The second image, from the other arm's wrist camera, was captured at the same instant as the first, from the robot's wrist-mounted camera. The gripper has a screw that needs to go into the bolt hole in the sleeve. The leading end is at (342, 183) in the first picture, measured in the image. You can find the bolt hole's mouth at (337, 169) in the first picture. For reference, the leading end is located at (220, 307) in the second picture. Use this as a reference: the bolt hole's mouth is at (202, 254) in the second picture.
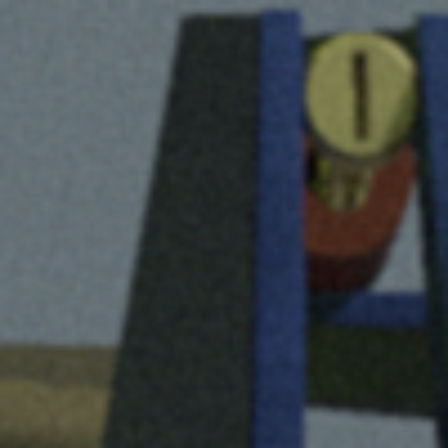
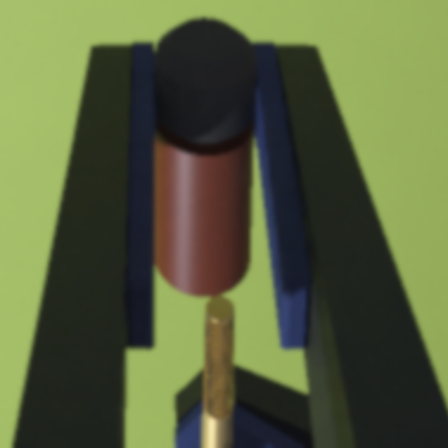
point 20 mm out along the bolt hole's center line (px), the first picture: (350, 98)
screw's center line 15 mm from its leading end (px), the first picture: (353, 130)
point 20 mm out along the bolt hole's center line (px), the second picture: (200, 416)
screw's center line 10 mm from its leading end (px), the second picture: (218, 388)
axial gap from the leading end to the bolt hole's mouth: 6.3 mm
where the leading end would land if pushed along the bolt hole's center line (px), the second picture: (221, 255)
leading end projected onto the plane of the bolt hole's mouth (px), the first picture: (338, 202)
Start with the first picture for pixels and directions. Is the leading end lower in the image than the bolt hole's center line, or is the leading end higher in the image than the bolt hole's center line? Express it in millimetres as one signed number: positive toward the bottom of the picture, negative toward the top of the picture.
1.8
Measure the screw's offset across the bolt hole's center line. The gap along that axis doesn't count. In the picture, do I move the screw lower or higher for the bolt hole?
Move it higher in the picture.
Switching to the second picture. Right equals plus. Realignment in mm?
-1.8 mm
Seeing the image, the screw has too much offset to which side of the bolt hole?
The right
